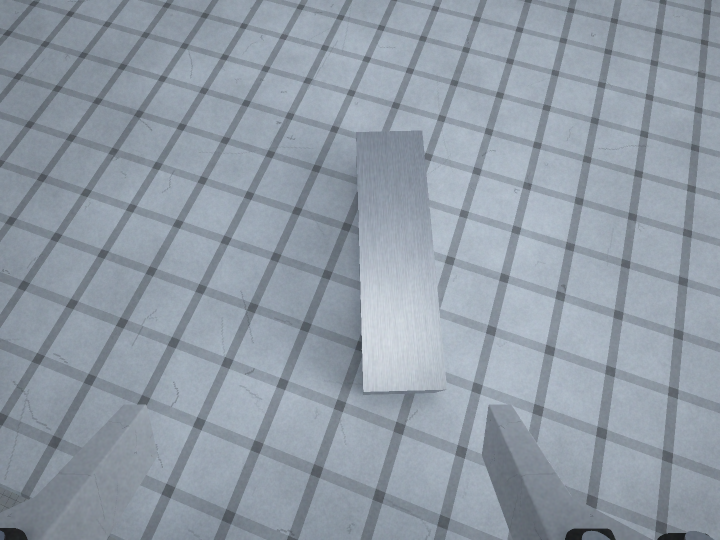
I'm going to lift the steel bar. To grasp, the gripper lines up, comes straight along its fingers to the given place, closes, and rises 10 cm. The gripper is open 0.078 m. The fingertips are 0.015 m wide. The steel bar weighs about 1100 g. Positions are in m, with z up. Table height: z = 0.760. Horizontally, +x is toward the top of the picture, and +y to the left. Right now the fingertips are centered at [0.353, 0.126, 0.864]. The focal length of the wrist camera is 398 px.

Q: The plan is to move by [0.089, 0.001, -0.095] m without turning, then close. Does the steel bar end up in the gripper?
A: No
